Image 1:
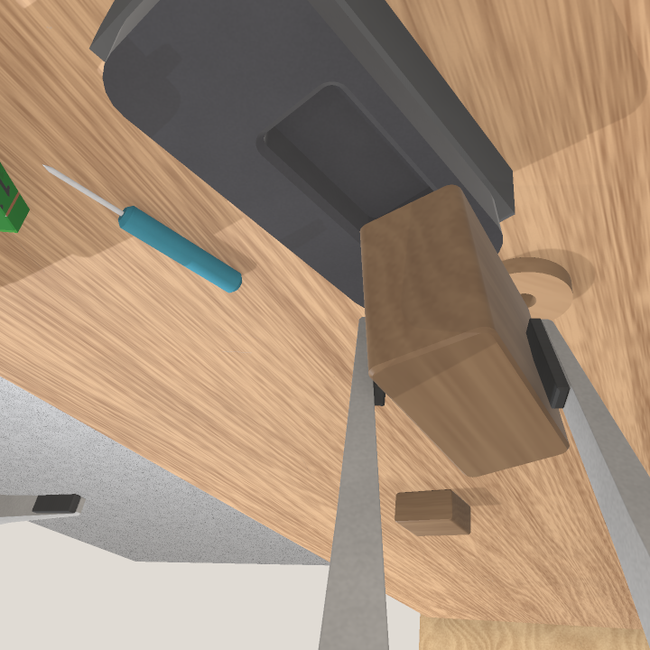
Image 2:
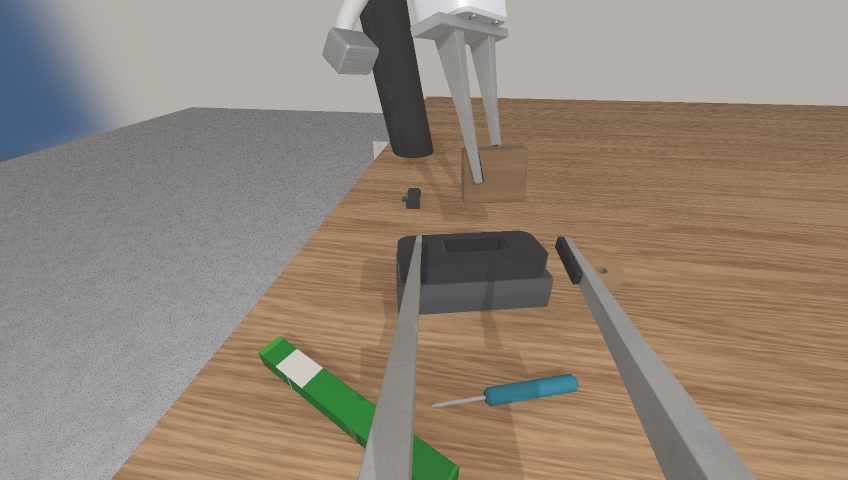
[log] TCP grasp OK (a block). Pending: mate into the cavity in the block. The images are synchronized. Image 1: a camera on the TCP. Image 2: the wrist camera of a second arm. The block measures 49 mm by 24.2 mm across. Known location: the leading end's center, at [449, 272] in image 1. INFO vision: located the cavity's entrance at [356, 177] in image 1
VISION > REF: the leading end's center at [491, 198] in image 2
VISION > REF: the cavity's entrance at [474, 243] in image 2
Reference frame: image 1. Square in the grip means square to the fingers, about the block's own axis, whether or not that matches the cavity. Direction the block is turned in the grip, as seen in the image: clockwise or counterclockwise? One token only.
counterclockwise

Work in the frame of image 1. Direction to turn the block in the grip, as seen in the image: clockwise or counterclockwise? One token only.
clockwise

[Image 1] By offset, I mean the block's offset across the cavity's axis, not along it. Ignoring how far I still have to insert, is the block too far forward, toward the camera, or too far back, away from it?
It's too far back.

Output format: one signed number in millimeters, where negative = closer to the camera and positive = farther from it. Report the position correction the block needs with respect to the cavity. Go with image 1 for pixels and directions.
-6.3

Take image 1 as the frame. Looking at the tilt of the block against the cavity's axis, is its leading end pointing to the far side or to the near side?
Far side

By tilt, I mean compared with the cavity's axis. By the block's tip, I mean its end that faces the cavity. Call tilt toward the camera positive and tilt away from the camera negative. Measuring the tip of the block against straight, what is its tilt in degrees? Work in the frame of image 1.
-3°

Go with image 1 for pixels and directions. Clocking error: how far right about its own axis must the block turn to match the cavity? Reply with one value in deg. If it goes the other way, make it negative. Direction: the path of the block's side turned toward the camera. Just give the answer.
-8

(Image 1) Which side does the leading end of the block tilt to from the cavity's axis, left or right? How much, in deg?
1 degree left
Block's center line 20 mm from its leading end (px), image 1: [461, 335]
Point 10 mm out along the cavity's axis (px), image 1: [357, 201]
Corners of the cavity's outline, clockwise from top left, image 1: [258, 143], [333, 84], [446, 208], [375, 249]
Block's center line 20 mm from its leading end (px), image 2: [492, 174]
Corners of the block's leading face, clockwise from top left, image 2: [462, 195], [518, 194], [524, 201], [463, 203]
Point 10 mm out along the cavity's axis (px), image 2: [475, 231]
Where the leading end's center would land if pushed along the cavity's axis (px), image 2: [489, 234]
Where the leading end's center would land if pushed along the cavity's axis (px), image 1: [435, 185]
